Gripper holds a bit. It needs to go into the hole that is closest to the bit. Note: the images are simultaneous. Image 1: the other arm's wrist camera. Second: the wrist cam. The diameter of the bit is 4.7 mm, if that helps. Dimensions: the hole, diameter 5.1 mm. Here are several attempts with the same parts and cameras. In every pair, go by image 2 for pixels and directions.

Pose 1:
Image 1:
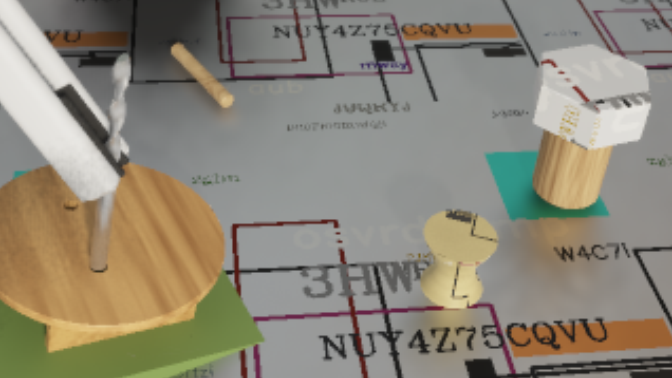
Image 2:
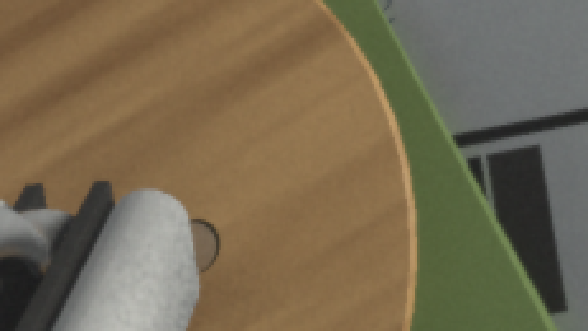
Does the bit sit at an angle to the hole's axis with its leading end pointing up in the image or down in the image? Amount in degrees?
0°
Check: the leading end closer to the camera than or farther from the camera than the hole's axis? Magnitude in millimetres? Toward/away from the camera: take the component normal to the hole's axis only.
0.0 mm
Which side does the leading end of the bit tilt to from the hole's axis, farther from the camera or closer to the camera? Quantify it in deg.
0°
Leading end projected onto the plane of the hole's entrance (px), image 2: [194, 248]

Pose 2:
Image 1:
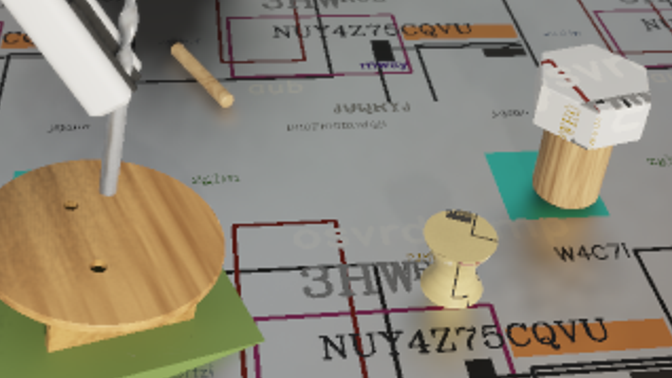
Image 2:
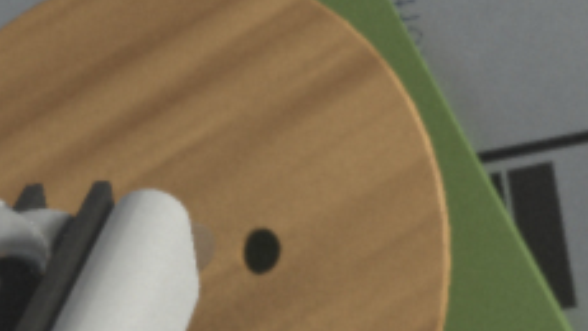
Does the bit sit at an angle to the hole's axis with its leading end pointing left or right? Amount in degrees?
0°
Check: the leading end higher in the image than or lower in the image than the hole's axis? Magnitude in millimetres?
0.0 mm
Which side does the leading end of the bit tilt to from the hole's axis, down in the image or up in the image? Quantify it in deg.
0°
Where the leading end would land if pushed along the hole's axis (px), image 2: [259, 251]

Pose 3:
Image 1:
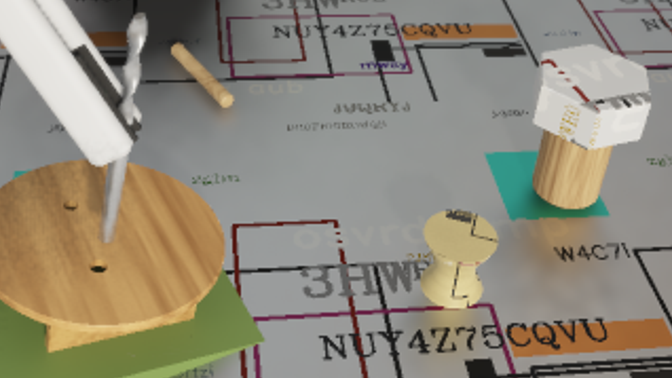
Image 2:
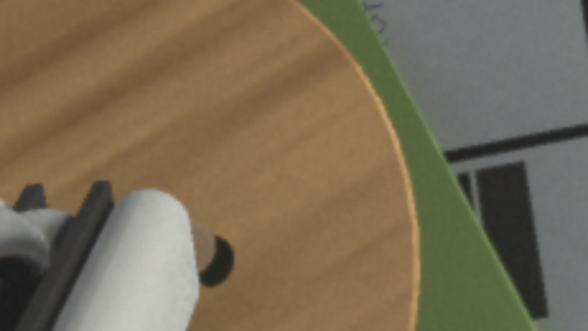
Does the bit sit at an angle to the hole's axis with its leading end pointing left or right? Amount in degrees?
3° right
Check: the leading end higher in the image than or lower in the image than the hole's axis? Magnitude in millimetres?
1.3 mm higher
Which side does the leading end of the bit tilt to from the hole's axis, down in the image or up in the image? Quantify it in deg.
1° down
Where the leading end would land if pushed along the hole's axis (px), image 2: [217, 248]

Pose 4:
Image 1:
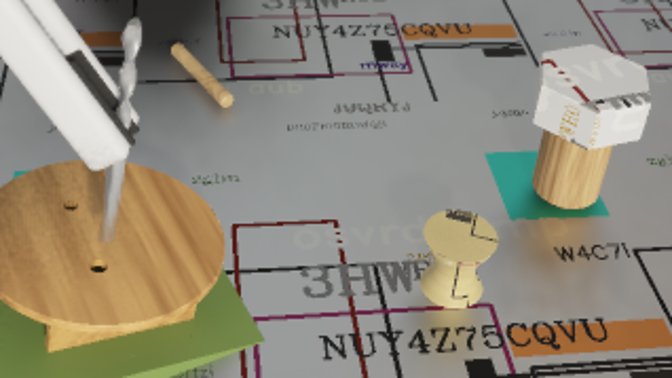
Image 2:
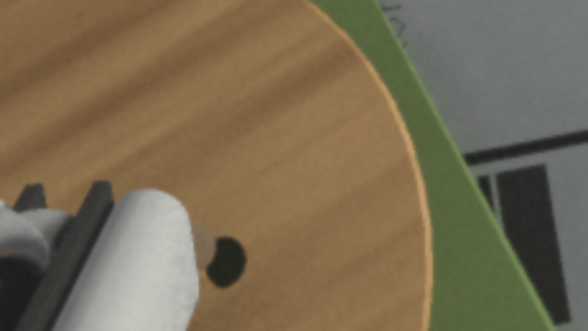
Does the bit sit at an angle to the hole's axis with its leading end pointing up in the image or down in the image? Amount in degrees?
0°
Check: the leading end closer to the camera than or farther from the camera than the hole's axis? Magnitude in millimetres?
0.4 mm farther
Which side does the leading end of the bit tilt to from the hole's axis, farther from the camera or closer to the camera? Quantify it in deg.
0°
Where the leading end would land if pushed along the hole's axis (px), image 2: [220, 249]

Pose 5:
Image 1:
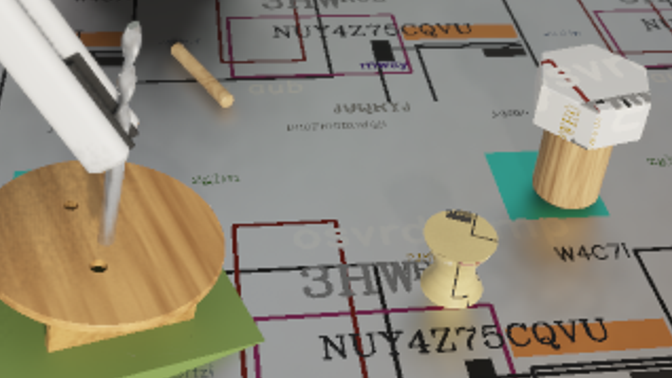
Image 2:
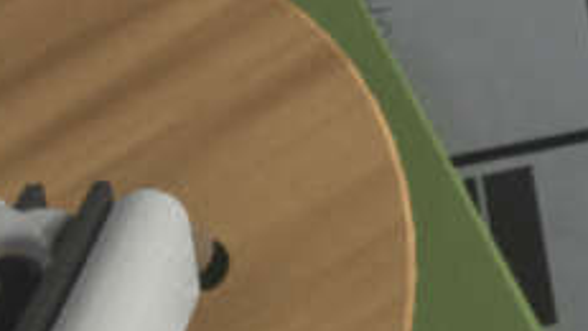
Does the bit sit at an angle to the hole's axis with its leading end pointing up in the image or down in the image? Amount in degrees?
0°
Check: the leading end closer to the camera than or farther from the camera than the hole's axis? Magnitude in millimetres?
1.3 mm closer
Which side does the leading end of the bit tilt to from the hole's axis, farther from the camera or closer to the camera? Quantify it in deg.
0°
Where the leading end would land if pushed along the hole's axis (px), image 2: [220, 250]

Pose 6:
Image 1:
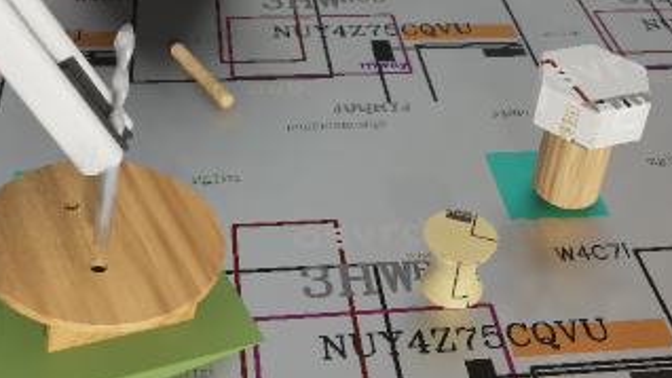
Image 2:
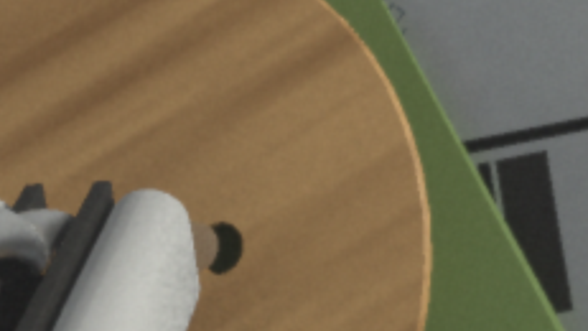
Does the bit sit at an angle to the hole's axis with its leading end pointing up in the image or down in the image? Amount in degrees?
0°
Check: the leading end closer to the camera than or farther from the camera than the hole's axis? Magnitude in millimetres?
0.1 mm farther
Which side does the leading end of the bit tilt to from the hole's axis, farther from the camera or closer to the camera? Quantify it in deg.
0°
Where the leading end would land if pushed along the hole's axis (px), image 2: [218, 249]
